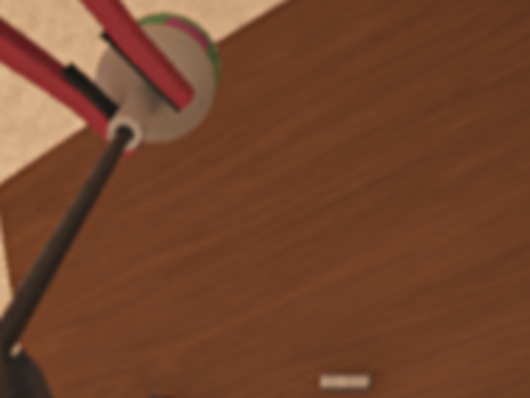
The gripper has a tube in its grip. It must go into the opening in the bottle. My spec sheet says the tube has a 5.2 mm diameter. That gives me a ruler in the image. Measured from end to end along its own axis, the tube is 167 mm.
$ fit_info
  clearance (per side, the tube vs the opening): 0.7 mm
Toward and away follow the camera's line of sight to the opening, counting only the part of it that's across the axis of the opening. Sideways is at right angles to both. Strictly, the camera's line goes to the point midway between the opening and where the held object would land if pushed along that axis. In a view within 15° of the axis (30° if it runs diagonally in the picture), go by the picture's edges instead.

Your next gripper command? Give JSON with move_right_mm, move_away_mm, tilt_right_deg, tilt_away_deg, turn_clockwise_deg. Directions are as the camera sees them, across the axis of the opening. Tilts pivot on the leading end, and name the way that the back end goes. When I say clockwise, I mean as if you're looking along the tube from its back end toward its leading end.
{"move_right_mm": 0.0, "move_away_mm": 0.0, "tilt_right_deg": 0, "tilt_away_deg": 0, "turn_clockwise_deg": 0}
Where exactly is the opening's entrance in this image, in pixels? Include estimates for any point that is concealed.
[124, 134]
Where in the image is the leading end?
[121, 139]
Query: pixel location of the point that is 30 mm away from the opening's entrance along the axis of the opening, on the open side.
[104, 166]
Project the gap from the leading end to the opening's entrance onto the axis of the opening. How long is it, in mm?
Unclear at this size: probably 0 to 25 mm. A closer look would help.
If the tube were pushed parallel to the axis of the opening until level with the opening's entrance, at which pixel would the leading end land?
[124, 134]
